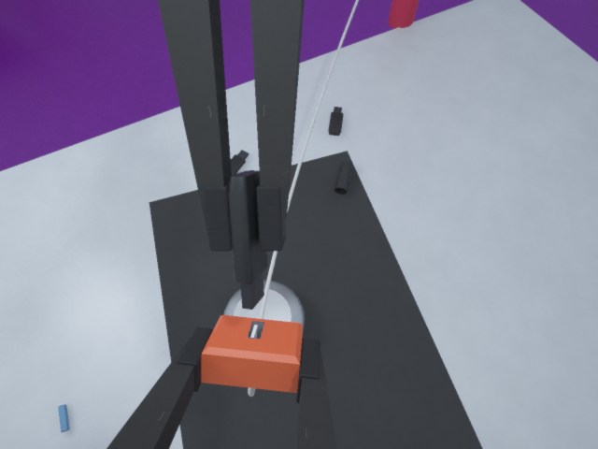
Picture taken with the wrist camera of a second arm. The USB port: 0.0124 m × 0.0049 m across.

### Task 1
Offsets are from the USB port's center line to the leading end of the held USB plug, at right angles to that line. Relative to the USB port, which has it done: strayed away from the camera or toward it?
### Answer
toward
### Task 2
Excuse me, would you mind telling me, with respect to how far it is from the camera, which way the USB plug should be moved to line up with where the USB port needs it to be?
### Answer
Farther from the camera
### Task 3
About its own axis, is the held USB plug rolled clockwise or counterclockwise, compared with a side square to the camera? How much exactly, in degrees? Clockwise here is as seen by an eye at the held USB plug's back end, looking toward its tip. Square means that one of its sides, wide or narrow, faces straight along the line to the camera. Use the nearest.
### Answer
25° clockwise
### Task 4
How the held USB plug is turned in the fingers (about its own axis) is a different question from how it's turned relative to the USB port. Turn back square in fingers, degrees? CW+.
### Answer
-14°
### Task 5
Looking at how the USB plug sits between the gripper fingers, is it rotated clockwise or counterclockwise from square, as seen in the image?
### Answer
Clockwise
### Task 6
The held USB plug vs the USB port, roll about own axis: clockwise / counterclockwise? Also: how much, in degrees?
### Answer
14° clockwise
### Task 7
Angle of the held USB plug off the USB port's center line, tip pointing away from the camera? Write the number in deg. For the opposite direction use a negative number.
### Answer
-1
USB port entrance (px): (256, 329)
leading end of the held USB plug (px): (253, 301)
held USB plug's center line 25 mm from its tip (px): (249, 242)
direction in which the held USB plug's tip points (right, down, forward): [0.02, 0.96, 0.28]
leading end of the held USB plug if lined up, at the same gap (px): (258, 288)
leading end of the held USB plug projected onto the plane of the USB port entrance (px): (251, 346)
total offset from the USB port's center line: 11.9 mm
